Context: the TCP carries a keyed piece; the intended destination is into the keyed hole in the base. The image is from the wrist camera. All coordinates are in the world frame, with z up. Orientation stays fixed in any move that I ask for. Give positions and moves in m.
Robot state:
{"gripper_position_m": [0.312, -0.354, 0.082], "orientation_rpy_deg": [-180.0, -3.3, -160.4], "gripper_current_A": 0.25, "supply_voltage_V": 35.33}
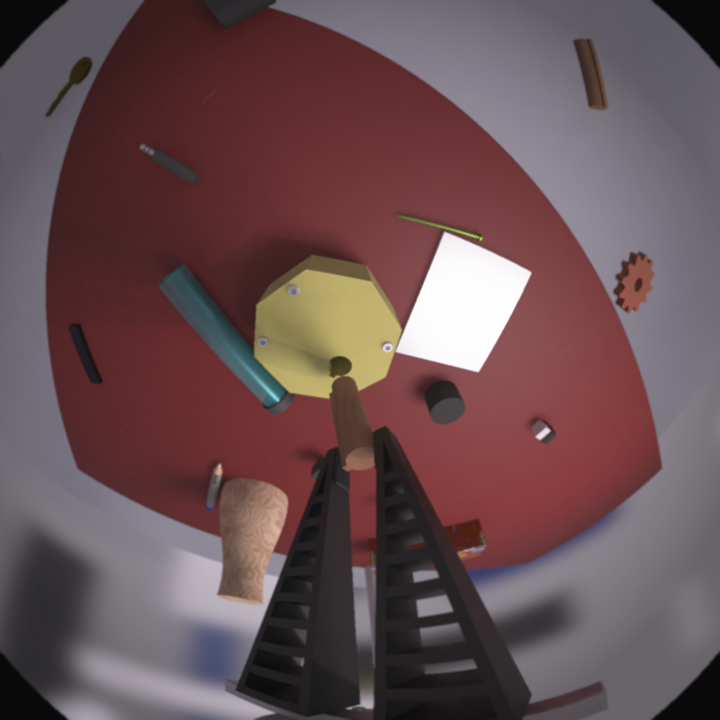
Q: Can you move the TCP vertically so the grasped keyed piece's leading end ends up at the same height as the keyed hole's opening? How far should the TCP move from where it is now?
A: [0.000, 0.000, -0.012]

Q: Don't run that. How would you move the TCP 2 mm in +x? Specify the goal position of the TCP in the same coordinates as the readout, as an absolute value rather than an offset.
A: [0.314, -0.354, 0.082]

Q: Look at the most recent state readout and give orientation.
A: [-180.0, -3.3, -160.4]
